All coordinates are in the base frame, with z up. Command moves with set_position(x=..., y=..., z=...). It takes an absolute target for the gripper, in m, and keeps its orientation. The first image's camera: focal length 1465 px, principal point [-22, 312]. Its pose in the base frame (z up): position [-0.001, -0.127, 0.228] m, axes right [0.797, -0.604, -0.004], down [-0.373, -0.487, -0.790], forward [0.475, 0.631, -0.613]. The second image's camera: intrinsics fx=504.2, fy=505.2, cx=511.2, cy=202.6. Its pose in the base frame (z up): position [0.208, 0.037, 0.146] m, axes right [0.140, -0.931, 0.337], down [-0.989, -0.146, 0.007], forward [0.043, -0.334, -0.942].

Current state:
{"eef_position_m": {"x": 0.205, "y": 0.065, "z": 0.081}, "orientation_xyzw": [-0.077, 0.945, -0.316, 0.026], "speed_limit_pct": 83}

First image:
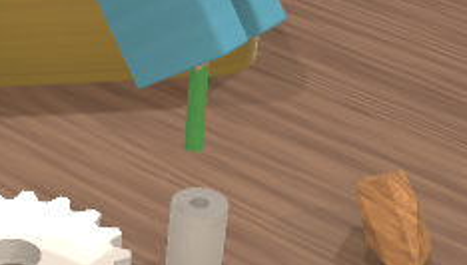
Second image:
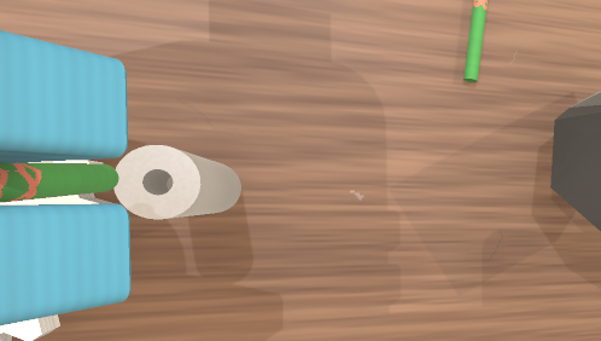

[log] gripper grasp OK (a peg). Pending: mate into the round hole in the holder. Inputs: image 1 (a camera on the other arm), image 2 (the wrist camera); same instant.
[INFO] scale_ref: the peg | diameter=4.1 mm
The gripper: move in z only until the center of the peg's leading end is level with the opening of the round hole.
set_position(x=0.205, y=0.065, z=0.068)
